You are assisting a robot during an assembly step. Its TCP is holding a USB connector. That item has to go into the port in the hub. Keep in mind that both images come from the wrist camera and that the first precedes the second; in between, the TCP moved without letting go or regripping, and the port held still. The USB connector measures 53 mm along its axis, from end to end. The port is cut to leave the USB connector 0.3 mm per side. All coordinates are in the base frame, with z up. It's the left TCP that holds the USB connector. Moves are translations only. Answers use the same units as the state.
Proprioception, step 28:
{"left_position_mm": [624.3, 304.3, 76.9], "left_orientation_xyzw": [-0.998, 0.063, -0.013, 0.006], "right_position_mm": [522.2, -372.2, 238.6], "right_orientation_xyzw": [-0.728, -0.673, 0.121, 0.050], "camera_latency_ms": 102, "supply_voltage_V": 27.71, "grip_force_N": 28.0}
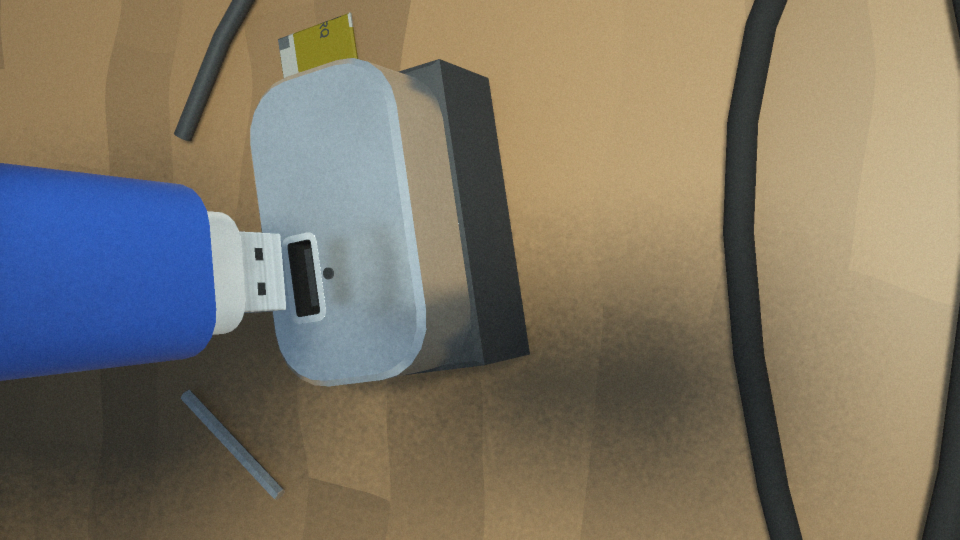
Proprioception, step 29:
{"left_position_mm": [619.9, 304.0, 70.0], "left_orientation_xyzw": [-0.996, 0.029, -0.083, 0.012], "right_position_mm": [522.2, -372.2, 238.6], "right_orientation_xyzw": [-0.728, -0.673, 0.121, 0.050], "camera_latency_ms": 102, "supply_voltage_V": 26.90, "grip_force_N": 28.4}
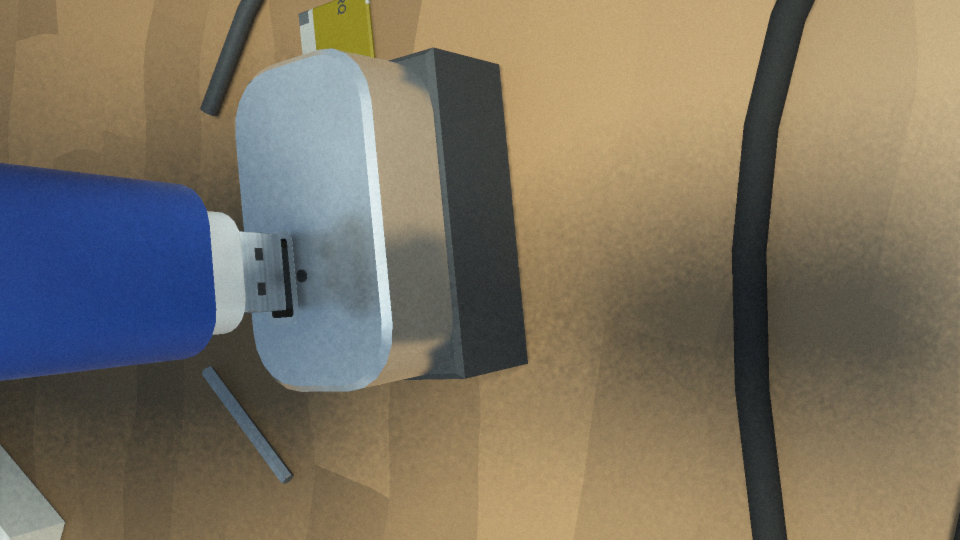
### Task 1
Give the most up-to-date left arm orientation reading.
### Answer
[-0.996, 0.029, -0.083, 0.012]

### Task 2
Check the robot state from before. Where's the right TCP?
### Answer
[522.2, -372.2, 238.6]
